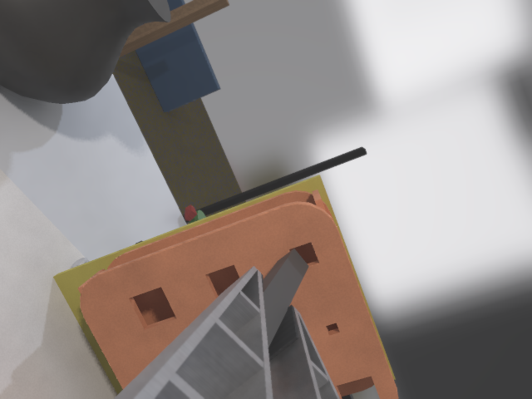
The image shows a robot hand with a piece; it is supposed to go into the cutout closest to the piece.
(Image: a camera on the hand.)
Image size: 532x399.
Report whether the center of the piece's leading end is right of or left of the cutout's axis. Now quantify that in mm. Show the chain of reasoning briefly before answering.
Tip at (293,263), cutout at (303,256)
Gap along the axis ≈ 1.8 mm
Pushed straight in, it lands at (293,261)
Its miss has a component of 11.3 px left
Scale that way ≈ 2.3 px/mm
Offset = 11.3 / 2.3 = 4.9 mm
Final answer: left, 4.9 mm

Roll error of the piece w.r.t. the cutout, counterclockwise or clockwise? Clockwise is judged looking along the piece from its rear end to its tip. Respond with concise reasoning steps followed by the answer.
Across its tip, its midline runs from (285,254) to (300,272)
Matched to the cutout, that would run from (289,253) to (296,274)
So it's rolled about 20° counterclockwise
Final answer: counterclockwise

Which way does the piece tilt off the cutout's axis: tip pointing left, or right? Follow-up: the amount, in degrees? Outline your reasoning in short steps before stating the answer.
Tip at (293,263)
30 mm back along its center line: (274,293)
If it were straight, that would be at (294,297)
The difference has a component of 19.2 px left
At about 2.83 px/mm, that's 19.2 / 2.83 = 6.8 mm
Its rear end leans asin(6.8 / 30) = 13° that way, so its tip points right
Final answer: right, 13°

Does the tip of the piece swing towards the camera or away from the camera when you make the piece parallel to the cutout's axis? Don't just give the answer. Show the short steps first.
Tip at (293,263)
30 mm back along its center line: (274,293)
If it were straight, that would be at (294,297)
The difference has a component of 3.8 px towards the camera
At about 2.6 px/mm, that's 3.8 / 2.6 = 1.5 mm
Its rear end leans asin(1.5 / 30) = 3° that way, so its tip points away from the camera
Final answer: towards

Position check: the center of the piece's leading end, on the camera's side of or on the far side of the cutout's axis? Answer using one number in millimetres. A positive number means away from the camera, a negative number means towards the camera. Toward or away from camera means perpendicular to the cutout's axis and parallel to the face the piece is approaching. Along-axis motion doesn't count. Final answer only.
2.2

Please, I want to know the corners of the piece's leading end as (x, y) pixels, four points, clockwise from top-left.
(277,260), (294,248), (309,266), (291,278)

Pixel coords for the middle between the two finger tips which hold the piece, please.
(262,302)

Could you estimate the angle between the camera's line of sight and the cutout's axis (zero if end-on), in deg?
22°

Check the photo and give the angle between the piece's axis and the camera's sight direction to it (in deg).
24°

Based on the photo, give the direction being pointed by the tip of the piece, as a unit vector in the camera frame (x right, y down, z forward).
[0.30, -0.19, 0.93]

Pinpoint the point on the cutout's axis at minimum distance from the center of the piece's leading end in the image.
(304,258)

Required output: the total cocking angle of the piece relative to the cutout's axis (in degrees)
13°
